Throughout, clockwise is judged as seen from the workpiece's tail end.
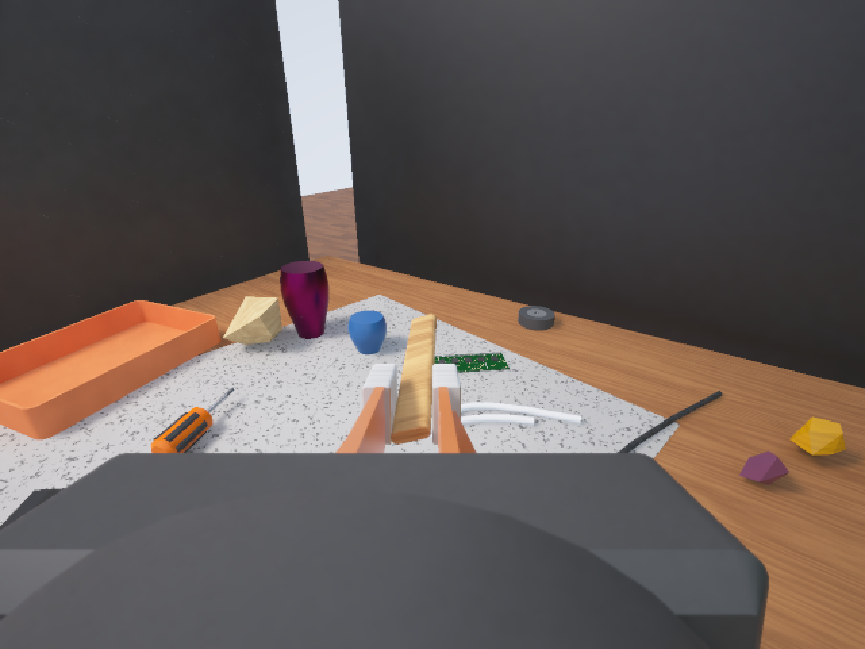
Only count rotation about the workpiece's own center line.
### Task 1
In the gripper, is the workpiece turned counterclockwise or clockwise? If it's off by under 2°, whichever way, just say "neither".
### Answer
counterclockwise
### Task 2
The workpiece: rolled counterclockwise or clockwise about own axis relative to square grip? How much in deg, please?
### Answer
17.2° counterclockwise
